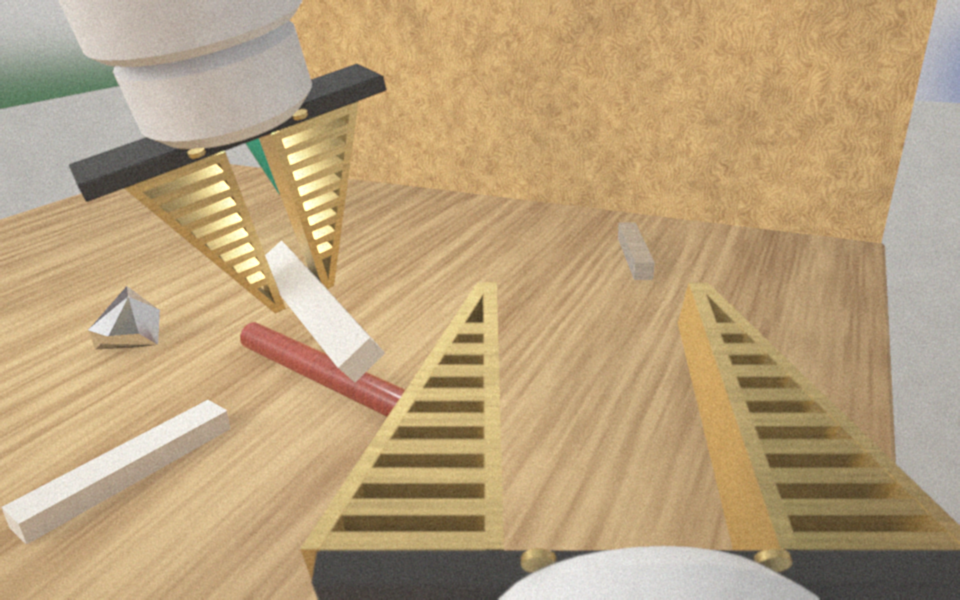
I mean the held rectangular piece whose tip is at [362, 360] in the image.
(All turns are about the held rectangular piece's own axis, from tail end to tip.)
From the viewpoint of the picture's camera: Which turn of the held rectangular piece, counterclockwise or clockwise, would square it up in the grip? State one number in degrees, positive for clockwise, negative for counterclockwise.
22
